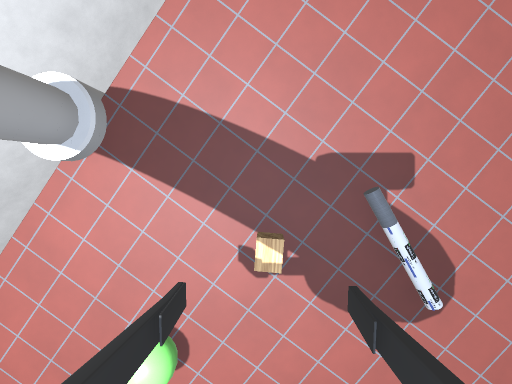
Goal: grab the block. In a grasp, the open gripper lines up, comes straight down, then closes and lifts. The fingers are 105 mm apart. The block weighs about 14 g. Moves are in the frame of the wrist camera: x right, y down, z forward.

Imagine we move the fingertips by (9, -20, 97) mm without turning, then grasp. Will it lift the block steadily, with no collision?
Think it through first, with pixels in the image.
Open fingertips: (221, 236) and (320, 237)
Their height above the table: 11 mm
Way in: clear.
The fingers overlap it by 13 mm from their tips.
Width at the pads: 27 mm
Once gripped, the pads press on it head-on.
Weight: about 14 g
Center of mass: (268, 251), 14 mm horizontally from the middle of where it's gripped
The pads can hold that.
Answer: Yes.
